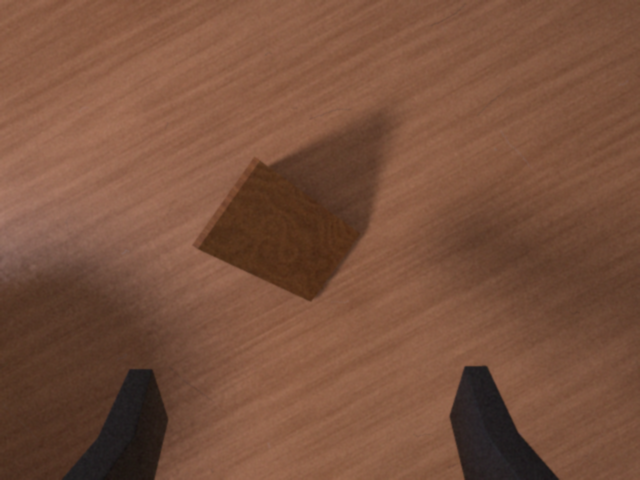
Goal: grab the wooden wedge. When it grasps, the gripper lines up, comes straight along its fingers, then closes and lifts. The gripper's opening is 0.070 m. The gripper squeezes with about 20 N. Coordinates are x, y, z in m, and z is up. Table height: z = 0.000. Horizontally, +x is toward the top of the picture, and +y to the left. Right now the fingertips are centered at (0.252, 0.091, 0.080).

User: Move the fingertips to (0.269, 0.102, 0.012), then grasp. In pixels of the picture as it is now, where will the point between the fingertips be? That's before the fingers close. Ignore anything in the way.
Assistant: (280, 277)

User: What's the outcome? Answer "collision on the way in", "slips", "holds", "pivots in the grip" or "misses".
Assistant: slips

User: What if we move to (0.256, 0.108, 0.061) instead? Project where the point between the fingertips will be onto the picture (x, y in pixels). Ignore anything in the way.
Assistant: (247, 355)

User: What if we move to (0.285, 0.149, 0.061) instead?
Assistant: (94, 248)

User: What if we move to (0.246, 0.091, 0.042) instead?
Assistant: (309, 367)

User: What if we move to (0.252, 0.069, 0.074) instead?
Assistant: (401, 384)

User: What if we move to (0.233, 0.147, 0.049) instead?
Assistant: (122, 417)

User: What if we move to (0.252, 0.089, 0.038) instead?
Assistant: (316, 344)
